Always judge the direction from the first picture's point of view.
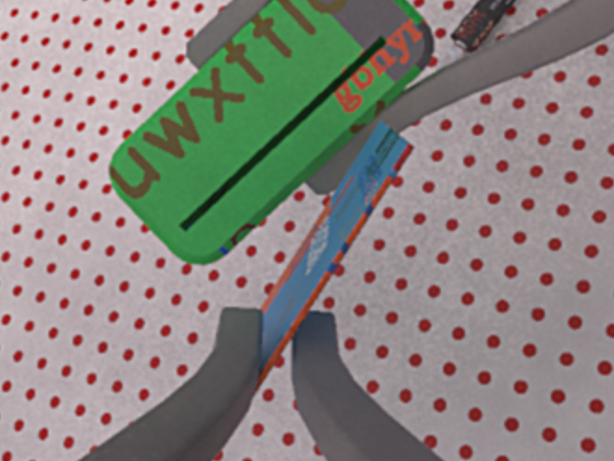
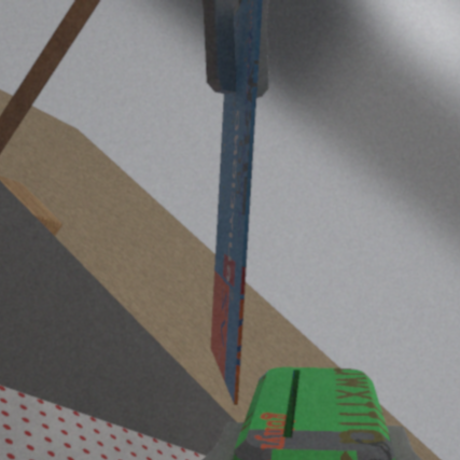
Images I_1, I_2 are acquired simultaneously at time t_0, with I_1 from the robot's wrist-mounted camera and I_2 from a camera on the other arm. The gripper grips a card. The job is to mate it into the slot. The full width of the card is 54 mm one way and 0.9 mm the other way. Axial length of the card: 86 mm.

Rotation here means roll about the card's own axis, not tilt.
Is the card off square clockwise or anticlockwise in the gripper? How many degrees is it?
30.0° clockwise

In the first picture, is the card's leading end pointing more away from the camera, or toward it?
away
